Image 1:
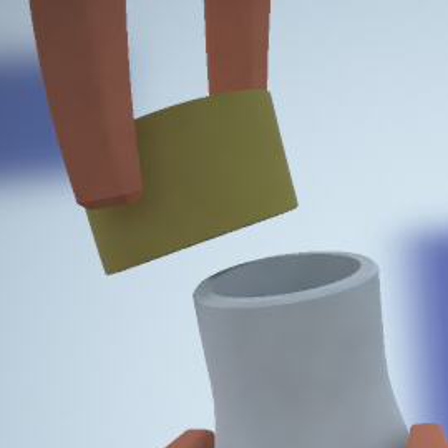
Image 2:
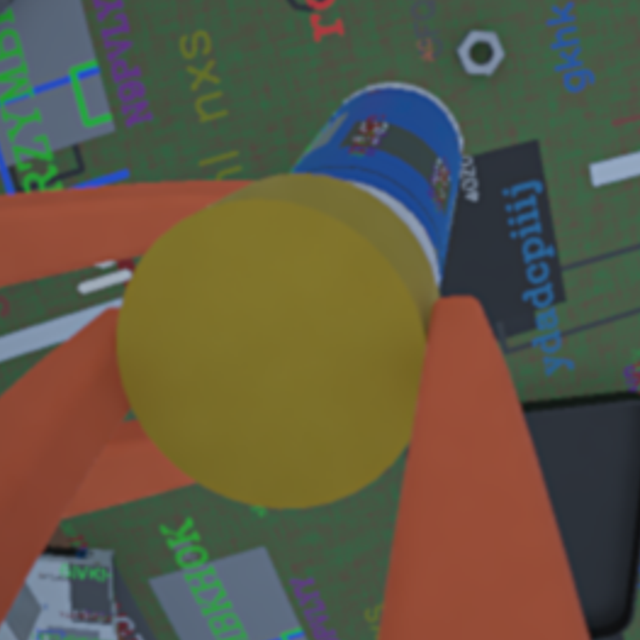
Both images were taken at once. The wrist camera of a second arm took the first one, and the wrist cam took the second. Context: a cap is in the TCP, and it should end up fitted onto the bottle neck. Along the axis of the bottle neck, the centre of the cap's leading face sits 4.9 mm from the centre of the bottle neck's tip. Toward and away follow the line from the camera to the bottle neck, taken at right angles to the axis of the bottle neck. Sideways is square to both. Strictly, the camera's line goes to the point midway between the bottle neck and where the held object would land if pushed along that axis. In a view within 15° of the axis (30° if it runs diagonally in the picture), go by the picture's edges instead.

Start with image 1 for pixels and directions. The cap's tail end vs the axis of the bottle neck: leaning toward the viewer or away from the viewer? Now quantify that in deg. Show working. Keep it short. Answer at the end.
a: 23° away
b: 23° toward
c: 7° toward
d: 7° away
If it were straight, the cap would be seen about 81° from end-on
It's seen about 88° from end-on
Its tail end leans 88 - 81 = 7° away from the viewer, so its leading end points toward the viewer
So: d
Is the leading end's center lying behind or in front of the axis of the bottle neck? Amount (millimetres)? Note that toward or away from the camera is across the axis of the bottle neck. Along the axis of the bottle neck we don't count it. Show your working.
Image 1: leading end at x=201, y=238, bottle neck at x=284, y=273
Image 2: leading end at x=305, y=309, bottle neck at x=284, y=407
Let g be the gap along the axis, d the offset away from image 1's camera, and s the offset to the right in image 1
s ≈ -12.0 mm
In image 1 it looks 8.0 mm out along the axis: 0.97 g + 0.24 d + 0.02 s = 8.0
In image 2 it looks -12.0 mm out along the axis: 0.59 g - 0.68 d + 0.44 s = -12.0
Solving: g = 5.0 mm, d = 14.2 mm
So: 14.2 mm behind
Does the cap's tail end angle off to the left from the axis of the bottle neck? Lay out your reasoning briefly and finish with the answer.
Leading end at x=201, y=238
10 mm back along its center line: x=184, y=180
If it were straight, that would be at x=193, y=178
The difference has a component of 9.2 px to the left
At about 6.17 px/mm, that's 9.2 / 6.17 = 1.5 mm
Its tail end leans asin(1.5 / 10) = 9° that way, so its leading end points to the right
So: yes
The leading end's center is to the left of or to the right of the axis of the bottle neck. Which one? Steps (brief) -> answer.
Leading end at x=201, y=238, bottle neck at x=284, y=273
Gap along the axis ≈ 4.9 mm
Pushed straight on, it lands at x=205, y=267
Its miss has a component of 76.8 px to the left
Scale that way ≈ 6.4 px/mm
Offset = 76.8 / 6.4 = 12.0 mm
So: left
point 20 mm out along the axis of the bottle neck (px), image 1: x=270, y=135
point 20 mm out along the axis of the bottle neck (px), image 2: x=249, y=499
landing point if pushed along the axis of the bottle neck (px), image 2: x=313, y=292
